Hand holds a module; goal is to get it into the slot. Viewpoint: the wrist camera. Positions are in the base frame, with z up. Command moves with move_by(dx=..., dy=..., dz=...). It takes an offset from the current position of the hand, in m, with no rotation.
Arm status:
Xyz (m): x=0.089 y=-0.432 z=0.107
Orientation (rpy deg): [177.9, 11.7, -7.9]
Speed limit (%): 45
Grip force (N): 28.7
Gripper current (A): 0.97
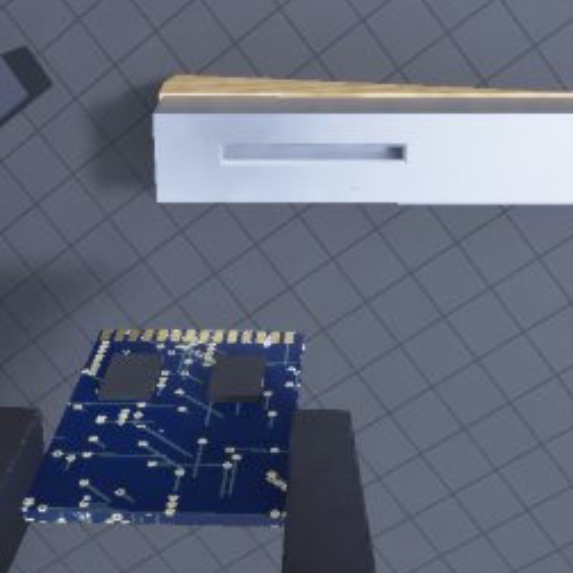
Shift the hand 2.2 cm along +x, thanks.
move_by(dx=0.022, dy=0.000, dz=0.000)
